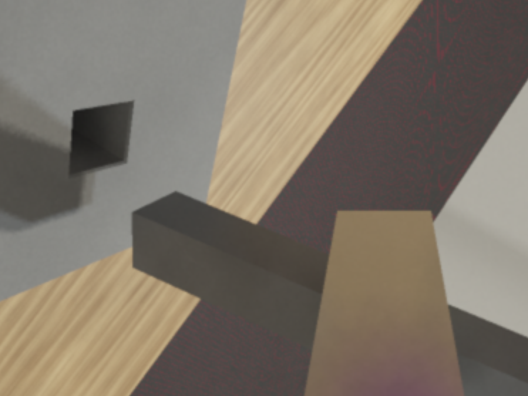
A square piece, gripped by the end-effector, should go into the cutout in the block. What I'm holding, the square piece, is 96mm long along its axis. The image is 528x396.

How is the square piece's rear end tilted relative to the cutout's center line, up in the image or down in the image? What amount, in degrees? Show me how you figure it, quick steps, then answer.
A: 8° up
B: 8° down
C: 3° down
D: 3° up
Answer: Tip at [154, 228]
50 mm back along its center line: [356, 316]
If it were straight, that would be at [339, 347]
The difference has a component of 34.8 px up in the image
At about 4.98 px/mm, that's 34.8 / 4.98 = 7.0 mm
Its rear end leans asin(7.0 / 50) = 8° that way, so its tip points down in the image
=> A
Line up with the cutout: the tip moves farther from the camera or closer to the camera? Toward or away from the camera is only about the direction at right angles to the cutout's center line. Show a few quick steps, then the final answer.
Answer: Tip at [154, 228], cutout at [101, 138]
Gap along the axis ≈ 14.0 mm
Pushed straight in, it lands at [108, 198]
Its miss has a component of 39.2 px farther from the camera
Scale that way ≈ 3.22 px/mm
Offset = 39.2 / 3.22 = 12.2 mm
=> Closer
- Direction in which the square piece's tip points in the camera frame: [-0.90, -0.37, 0.22]
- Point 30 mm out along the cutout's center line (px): [212, 206]
